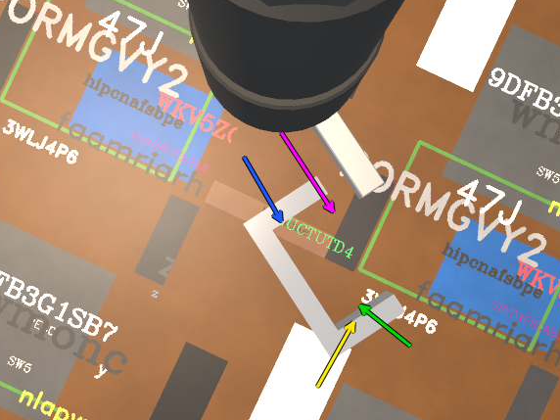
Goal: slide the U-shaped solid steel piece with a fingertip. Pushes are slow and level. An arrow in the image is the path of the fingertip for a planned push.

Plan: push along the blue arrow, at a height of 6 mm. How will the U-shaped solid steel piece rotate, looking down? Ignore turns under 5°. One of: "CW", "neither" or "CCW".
neither
